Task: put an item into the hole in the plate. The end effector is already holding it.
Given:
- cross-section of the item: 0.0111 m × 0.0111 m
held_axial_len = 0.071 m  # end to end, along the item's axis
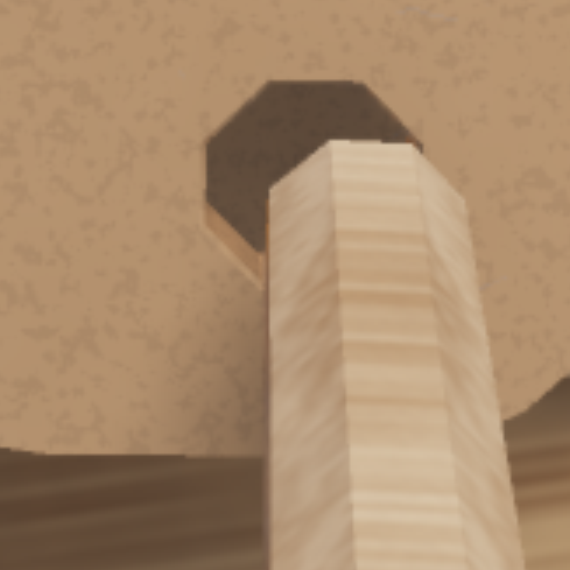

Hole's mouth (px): (311, 187)
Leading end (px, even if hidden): (363, 227)
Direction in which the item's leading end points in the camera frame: [-0.05, -0.36, 0.93]
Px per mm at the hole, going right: 16.7
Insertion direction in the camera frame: [-0.11, -0.27, 0.96]
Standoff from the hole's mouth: 8.9 mm
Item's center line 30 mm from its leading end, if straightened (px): (427, 441)
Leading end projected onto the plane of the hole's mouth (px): (348, 178)
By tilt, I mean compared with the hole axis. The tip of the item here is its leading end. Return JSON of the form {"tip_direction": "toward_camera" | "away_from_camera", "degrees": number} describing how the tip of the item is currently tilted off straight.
{"tip_direction": "toward_camera", "degrees": 4}
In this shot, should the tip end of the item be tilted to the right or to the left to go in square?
It should be tilted to the left.
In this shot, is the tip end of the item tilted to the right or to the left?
It's tilted to the right.
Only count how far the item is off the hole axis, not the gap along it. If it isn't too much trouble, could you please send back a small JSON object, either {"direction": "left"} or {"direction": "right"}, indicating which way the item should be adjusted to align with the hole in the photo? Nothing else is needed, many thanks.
{"direction": "left"}
